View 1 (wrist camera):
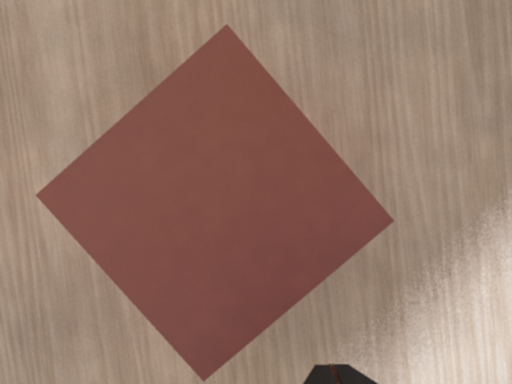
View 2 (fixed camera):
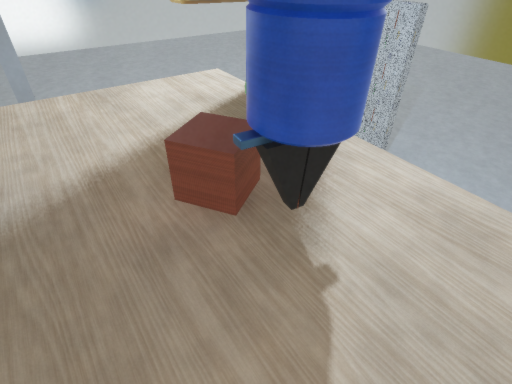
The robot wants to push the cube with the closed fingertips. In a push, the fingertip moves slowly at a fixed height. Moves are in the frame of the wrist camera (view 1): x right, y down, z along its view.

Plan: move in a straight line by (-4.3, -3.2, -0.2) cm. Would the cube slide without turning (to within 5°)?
No.

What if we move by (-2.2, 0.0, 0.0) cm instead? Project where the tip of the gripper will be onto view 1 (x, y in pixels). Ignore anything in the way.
(263, 380)

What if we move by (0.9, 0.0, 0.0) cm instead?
(358, 378)
